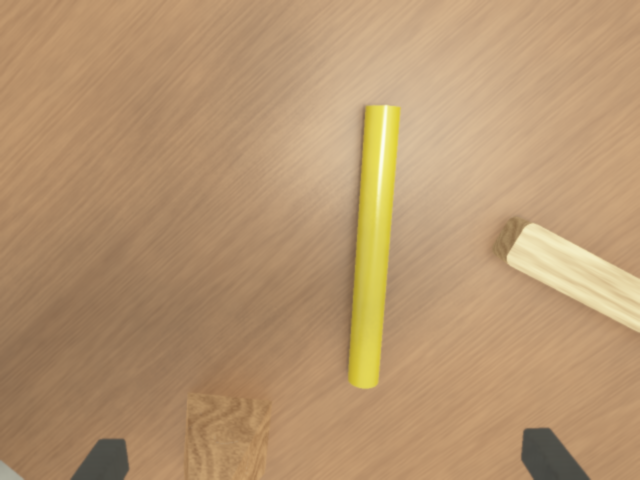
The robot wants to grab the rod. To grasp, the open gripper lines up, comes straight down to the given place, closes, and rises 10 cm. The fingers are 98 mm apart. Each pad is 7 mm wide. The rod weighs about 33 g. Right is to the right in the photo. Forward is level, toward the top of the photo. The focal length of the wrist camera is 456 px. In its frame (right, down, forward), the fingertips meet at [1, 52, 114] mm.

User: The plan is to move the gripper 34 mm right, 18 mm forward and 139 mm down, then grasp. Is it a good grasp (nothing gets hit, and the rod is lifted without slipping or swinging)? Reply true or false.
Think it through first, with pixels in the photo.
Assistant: Open fingertips: [291, 248] and [473, 243]
Their height above the table: 8 mm
Way in: clear.
The fingers overlap it by 10 mm from their tips.
Width at the pads: 17 mm
Once gripped, the pads press on it head-on.
Weight: about 33 g
Center of mass: [372, 252], 3 mm horizontally from the middle of where it's gripped
The pads can hold that.
Answer: true

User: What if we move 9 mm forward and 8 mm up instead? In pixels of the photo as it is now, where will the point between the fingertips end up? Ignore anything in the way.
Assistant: [325, 438]
